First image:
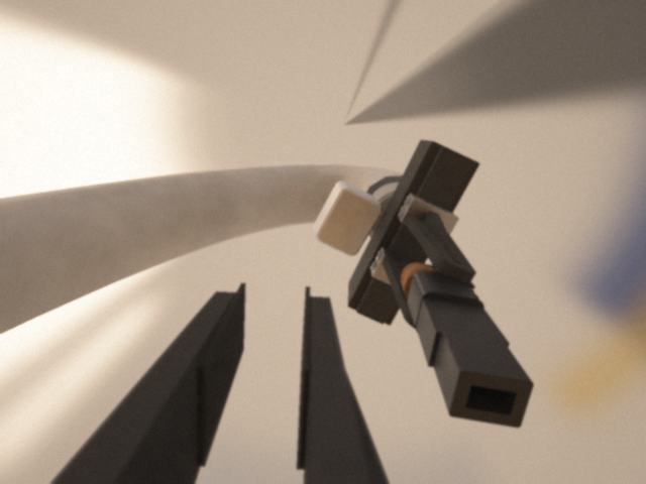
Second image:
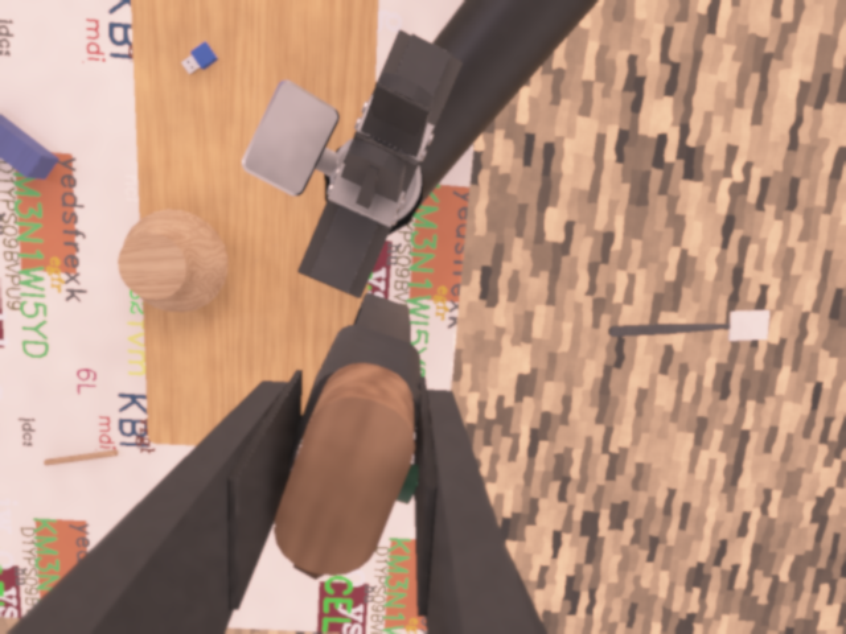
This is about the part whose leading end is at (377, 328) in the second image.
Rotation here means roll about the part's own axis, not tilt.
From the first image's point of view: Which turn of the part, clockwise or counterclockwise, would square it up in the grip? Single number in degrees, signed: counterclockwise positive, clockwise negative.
-17

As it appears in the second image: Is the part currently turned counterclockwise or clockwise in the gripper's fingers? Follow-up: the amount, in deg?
Clockwise, 17 degrees

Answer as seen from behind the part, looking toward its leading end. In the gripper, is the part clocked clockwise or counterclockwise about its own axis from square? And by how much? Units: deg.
Clockwise, 17 degrees

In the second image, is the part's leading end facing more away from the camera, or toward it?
Away
